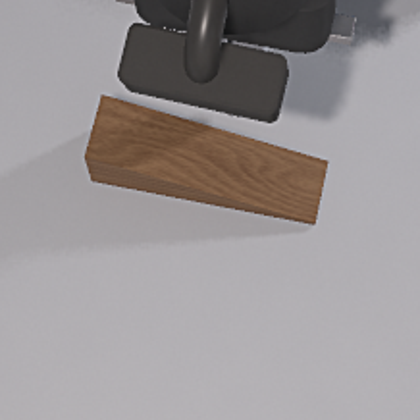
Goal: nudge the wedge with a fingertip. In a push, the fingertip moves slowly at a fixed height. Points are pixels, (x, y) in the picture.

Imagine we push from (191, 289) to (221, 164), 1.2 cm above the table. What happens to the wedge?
It slides, and turns counterclockwise by about 30° (seen from above).
